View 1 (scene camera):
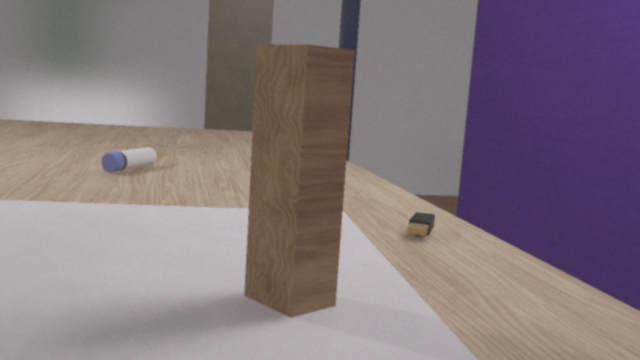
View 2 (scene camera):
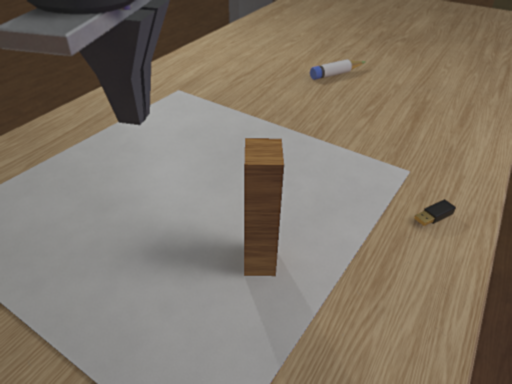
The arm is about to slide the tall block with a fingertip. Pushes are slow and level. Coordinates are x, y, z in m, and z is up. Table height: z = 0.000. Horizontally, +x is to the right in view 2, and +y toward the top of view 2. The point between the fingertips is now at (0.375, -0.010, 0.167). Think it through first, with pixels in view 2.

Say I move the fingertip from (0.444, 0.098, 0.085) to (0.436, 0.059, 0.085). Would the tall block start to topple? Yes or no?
Center of mass: (261, 212)
Path: (274, 146) to (263, 176)
The push is 0.085 m up, and the edge of the base is 0.017 m past the center of mass.
Tipping takes table friction over about 0.2, and most tables have more.
Answer: Yes
